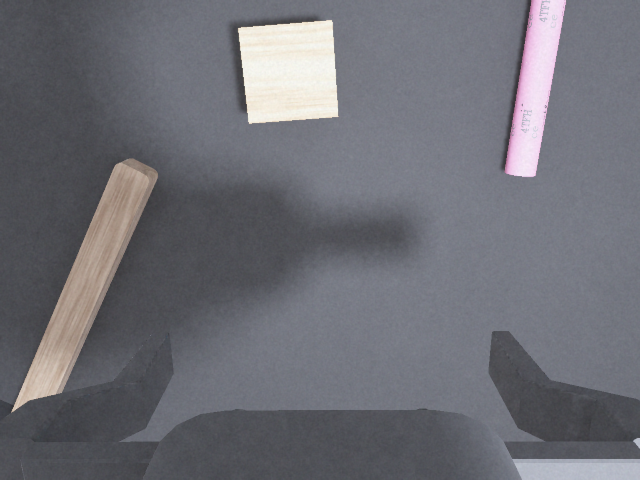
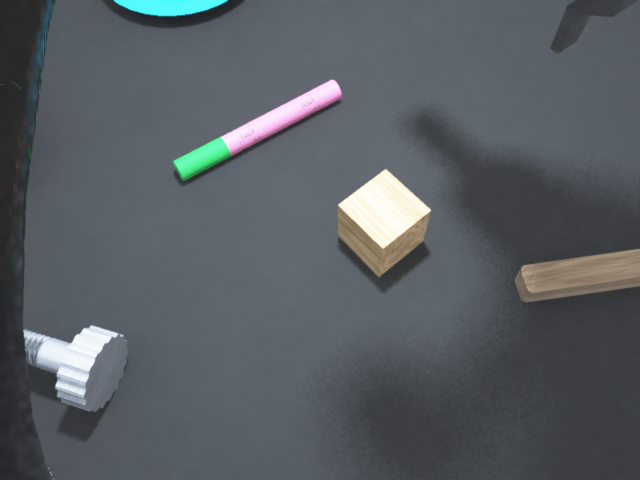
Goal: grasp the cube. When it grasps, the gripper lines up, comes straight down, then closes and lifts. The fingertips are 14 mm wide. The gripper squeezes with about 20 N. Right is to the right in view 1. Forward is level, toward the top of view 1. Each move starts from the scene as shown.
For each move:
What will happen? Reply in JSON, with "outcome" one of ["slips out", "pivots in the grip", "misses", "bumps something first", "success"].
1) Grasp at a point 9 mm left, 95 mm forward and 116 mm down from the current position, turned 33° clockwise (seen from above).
{"outcome": "misses"}
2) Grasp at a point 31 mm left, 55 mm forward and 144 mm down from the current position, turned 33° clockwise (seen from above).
{"outcome": "slips out"}
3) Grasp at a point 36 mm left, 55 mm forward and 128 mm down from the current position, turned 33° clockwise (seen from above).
{"outcome": "slips out"}
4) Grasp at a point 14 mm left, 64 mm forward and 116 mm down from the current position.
{"outcome": "misses"}
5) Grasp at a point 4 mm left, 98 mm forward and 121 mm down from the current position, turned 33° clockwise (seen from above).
{"outcome": "slips out"}
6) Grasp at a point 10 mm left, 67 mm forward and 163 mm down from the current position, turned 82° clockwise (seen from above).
{"outcome": "bumps something first"}
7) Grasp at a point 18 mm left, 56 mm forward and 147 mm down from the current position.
{"outcome": "success"}
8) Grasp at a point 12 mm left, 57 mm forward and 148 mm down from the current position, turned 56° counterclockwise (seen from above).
{"outcome": "slips out"}
